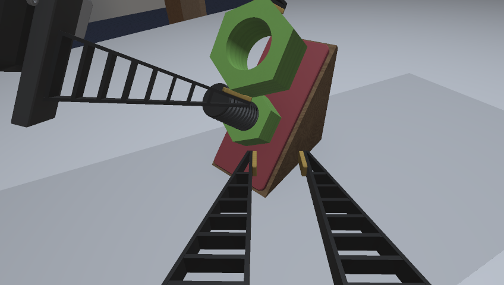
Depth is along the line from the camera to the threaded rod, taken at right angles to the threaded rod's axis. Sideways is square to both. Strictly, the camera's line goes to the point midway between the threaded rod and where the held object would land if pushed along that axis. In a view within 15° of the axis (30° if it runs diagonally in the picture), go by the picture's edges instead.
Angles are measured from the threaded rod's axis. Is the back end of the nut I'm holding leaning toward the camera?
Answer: Yes.

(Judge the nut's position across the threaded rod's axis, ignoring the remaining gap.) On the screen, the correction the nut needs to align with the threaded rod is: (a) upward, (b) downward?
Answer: (b) downward

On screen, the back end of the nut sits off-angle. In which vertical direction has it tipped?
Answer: Down

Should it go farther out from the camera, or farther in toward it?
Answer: Farther out from the camera, 23.4 mm.

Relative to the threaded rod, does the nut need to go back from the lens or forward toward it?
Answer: Back from the lens, 23.4 mm.

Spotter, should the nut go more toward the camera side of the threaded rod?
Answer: No
